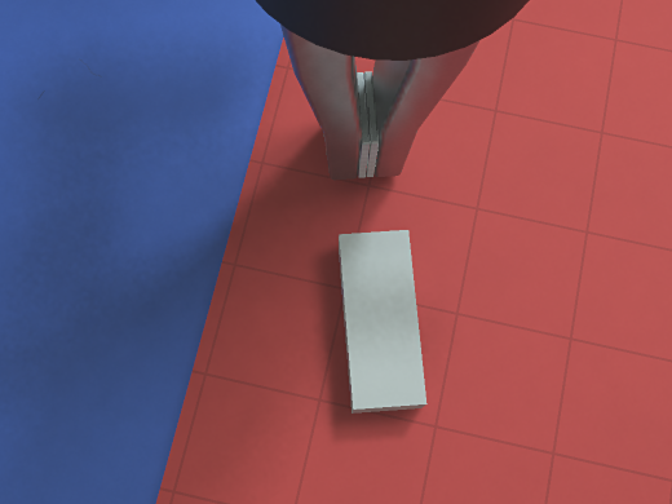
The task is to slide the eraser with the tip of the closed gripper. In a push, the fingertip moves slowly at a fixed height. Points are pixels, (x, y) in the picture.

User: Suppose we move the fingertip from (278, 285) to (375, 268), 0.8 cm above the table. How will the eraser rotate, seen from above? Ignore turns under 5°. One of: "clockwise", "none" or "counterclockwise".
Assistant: clockwise
